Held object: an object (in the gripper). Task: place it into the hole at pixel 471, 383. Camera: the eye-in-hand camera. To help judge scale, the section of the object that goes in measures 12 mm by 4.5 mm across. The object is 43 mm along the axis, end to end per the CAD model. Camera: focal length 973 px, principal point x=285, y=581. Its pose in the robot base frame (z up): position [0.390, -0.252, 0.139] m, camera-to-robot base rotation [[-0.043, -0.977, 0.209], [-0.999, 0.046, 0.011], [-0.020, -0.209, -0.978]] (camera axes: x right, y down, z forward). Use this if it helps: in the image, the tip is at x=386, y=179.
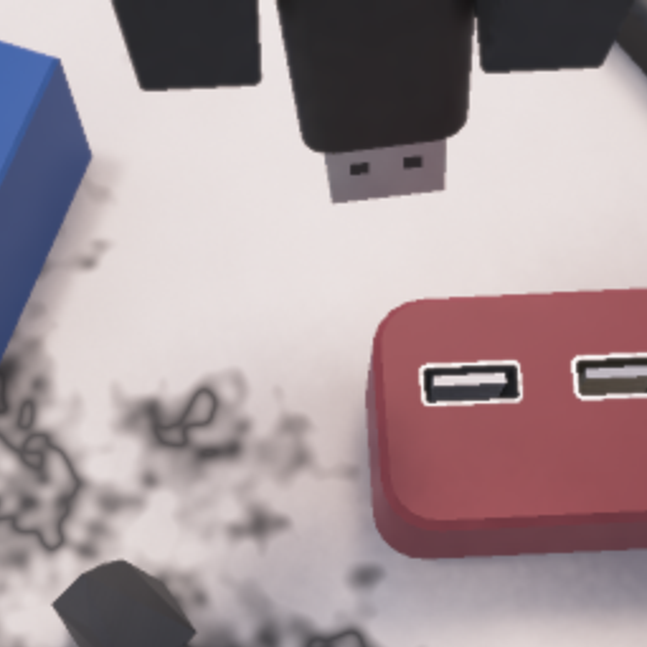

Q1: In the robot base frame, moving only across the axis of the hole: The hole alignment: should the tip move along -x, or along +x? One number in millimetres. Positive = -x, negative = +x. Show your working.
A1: Move right ≈ 15.6 mm, along [-0.30, -0.95, 0.00]
Move to the far side ≈ -6.6 mm, along [0.95, -0.30, 0.00]
x: 15.6 × -0.3 + -6.6 × 0.95 = -11.0 mm
Final answer: +11.0
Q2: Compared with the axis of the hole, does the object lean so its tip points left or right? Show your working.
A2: Tip at x=386, y=179
20 mm back along its center line: x=378, y=40
If it were straight, that would be at x=405, y=37
The difference has a component of 25.8 px left
At about 11.58 px/mm, that's 25.8 / 11.58 = 2.2 mm
Its rear end leans asin(2.2 / 20) = 6° that way, so its tip points right
Final answer: right
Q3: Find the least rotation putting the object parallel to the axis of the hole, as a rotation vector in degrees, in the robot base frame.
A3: [7, 0, 0]
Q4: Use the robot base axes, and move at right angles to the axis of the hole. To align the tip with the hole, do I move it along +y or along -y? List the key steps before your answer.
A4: Move right ≈ 15.6 mm, along [-0.30, -0.95, 0.00]
Move to the far side ≈ -6.6 mm, along [0.95, -0.30, 0.00]
y: 15.6 × -0.95 + -6.6 × -0.3 = -12.8 mm
Final answer: -y
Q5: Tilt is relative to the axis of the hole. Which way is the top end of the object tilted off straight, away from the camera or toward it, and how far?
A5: Toward the camera, 2 degrees
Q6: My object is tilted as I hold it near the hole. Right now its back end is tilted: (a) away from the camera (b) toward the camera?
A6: b
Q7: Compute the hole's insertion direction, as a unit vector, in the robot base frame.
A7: [0.00, 0.00, -1.00]
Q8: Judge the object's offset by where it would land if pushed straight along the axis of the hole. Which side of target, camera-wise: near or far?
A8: Far.
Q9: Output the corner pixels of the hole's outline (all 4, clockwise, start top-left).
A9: x=422, y=367, x=516, y=363, x=520, y=398, x=425, y=403
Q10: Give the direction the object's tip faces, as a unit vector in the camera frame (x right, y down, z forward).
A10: [0.14, 0.20, 0.97]
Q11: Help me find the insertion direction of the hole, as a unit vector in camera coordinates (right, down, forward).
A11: [0.02, 0.21, 0.98]
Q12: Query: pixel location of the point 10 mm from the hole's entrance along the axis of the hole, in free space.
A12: x=484, y=350
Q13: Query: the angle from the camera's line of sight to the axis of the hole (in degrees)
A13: 25°
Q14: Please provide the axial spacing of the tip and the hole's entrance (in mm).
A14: 29.4 mm
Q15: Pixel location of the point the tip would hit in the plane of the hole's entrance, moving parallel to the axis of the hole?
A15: x=369, y=312
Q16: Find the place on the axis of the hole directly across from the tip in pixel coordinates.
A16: x=518, y=267
